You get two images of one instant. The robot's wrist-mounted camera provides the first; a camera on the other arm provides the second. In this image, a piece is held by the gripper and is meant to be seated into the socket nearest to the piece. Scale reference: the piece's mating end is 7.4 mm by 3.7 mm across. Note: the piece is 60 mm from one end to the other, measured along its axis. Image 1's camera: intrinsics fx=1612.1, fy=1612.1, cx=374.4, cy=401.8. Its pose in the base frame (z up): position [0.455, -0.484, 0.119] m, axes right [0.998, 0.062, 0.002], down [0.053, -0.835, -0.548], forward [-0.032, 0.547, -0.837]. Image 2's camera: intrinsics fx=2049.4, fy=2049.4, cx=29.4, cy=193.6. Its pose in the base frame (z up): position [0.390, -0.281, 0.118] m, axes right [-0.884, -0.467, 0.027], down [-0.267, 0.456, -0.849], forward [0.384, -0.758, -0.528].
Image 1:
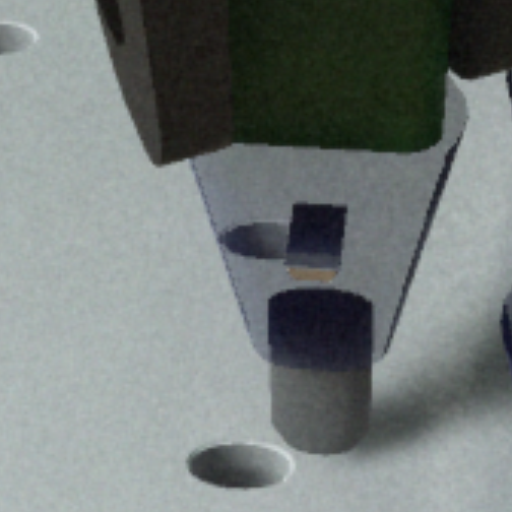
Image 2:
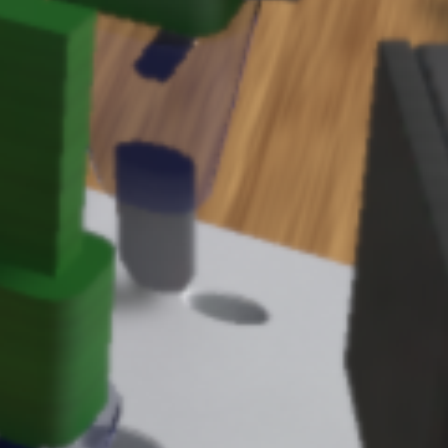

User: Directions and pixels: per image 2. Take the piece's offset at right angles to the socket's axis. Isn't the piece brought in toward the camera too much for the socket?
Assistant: No
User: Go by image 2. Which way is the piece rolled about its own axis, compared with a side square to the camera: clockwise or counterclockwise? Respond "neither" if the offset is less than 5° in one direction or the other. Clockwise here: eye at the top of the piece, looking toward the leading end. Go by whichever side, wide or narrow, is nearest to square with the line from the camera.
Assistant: Clockwise
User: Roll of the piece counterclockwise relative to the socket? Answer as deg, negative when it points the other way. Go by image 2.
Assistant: 0
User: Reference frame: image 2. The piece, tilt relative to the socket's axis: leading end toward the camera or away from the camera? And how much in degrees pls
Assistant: 9° away
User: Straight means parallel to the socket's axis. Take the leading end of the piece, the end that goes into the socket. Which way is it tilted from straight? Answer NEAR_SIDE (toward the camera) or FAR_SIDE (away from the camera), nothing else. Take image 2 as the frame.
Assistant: FAR_SIDE
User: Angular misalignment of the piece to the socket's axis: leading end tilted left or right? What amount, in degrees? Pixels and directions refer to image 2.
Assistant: 4° right
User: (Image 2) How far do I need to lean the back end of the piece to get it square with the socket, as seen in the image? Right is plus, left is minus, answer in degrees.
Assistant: 4°
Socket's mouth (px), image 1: (240, 463)
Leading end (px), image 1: (320, 441)
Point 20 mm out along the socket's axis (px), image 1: (220, 307)
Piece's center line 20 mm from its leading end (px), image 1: (320, 241)
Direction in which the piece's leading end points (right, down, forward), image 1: [-0.02, 0.68, 0.73]
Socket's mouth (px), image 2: (225, 306)
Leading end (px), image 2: (158, 280)
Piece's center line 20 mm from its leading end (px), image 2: (152, 102)
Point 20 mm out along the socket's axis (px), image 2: (244, 109)
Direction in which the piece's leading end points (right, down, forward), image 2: [0.06, 0.76, 0.65]
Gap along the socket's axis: 1.5 mm
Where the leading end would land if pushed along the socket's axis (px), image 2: (156, 294)
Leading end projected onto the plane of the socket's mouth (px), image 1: (321, 452)
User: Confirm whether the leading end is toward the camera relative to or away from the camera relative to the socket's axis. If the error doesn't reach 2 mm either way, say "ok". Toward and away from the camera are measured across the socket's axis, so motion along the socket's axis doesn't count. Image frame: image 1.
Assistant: ok
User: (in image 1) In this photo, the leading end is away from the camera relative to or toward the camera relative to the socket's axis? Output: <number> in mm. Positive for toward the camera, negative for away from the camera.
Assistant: -0.4
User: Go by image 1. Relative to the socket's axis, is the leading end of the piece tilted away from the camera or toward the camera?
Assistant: Toward
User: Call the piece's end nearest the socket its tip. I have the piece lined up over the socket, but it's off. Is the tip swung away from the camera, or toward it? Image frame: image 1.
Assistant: Toward the camera.
